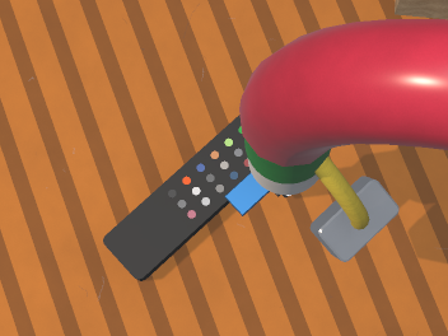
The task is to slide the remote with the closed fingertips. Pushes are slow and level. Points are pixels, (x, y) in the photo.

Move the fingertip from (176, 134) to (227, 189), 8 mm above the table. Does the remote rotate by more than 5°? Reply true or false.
true
